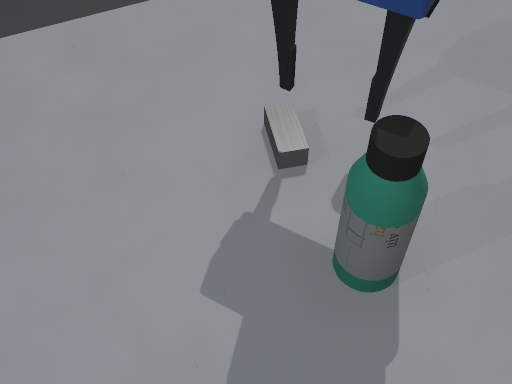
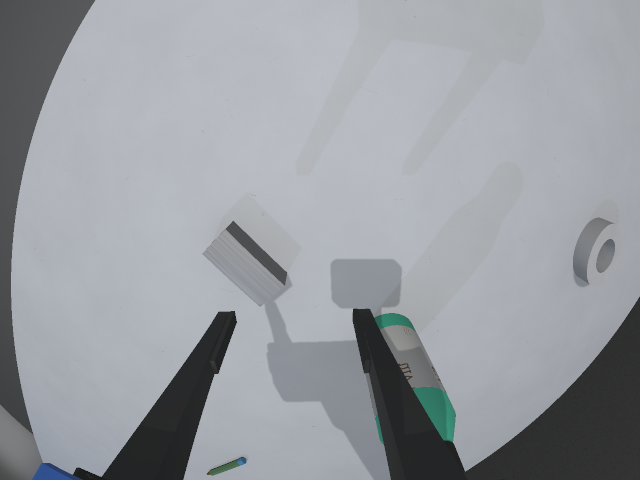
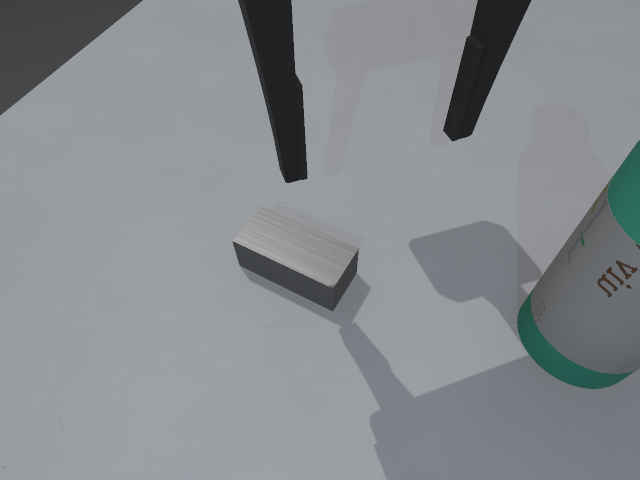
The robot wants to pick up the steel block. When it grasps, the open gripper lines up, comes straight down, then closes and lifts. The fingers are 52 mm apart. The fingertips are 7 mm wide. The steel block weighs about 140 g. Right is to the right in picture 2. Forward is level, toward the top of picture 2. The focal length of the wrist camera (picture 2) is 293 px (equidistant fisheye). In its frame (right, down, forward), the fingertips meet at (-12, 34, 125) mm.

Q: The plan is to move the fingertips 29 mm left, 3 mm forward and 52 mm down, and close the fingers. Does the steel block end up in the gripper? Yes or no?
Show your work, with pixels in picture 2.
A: Open fingertips: (209, 263) and (292, 262)
Their height above the table: 8 mm
Way in: clear.
The fingers overlap it by 10 mm from their tips.
Width at the pads: 31 mm
Once gripped, the pads press on it about 15° from head-on.
Weight: about 140 g
Center of mass: (246, 263), 1 mm horizontally from the middle of where it's gripped
The pads can hold that.
Answer: Yes

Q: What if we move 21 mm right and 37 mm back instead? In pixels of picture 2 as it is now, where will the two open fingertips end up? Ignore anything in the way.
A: (287, 375) and (388, 370)

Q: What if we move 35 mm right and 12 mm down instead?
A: (314, 303) and (419, 297)
